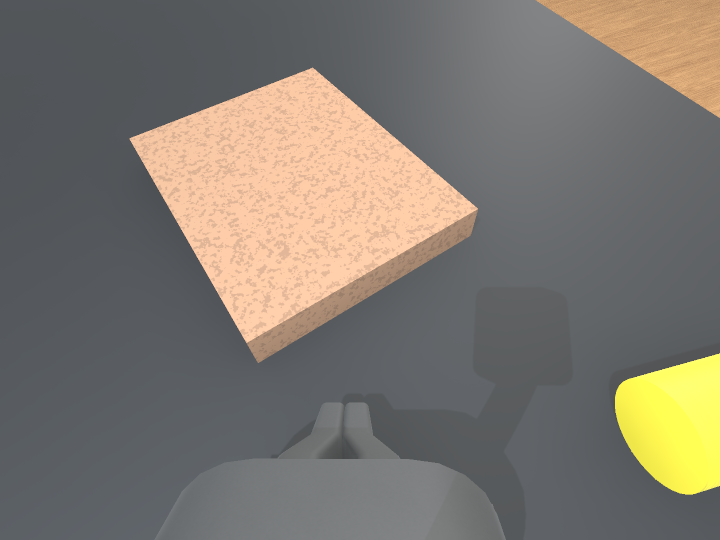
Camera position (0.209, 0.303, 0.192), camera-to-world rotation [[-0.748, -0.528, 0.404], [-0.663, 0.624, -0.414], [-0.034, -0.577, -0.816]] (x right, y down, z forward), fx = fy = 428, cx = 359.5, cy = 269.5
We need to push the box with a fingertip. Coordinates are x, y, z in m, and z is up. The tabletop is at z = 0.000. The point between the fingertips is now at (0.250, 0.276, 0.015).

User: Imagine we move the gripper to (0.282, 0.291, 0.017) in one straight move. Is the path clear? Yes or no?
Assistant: Yes
